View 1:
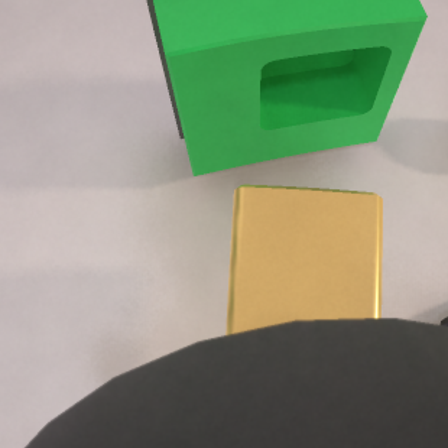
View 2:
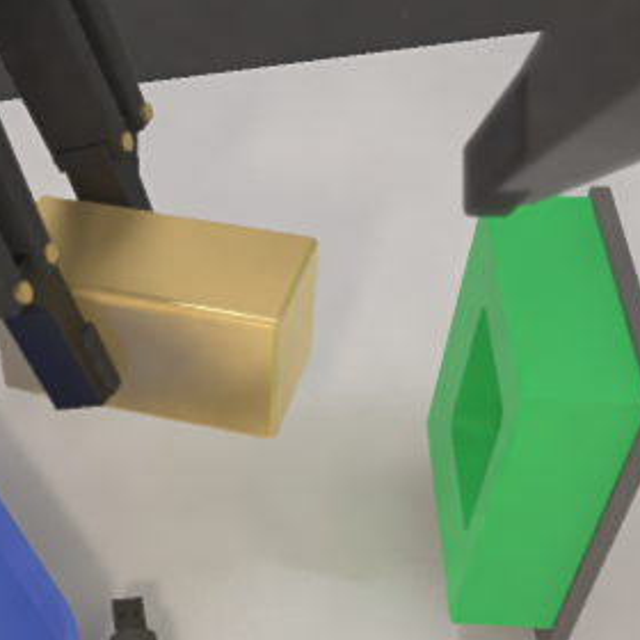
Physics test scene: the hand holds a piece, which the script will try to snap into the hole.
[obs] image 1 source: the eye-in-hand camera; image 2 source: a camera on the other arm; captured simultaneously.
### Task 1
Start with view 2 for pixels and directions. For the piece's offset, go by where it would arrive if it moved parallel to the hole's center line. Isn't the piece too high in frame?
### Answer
Yes

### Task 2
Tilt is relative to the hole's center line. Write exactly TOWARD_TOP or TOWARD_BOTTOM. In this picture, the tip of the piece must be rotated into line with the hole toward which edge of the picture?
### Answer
TOWARD_TOP

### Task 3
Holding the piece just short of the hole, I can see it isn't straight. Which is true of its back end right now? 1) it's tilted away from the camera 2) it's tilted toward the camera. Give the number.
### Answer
1

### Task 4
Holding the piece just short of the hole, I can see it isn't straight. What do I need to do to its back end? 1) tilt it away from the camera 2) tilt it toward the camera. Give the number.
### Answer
2

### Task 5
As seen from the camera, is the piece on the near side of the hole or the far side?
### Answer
far

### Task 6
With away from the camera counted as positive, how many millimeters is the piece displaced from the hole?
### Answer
8.9 mm
